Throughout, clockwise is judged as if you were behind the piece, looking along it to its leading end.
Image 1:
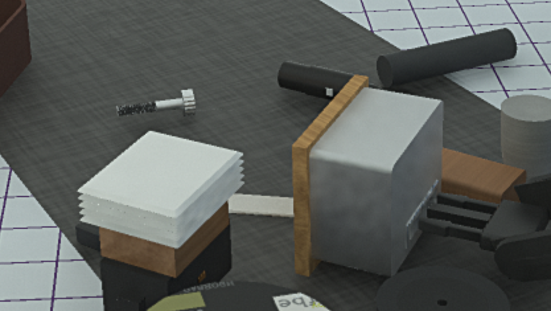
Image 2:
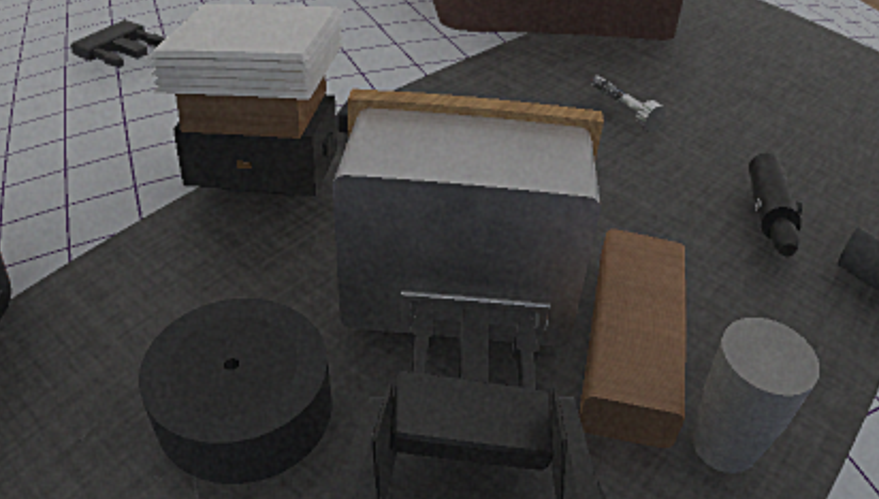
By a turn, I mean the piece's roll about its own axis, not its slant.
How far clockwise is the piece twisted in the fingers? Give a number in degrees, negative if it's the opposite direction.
12
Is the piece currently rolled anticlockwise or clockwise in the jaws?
clockwise
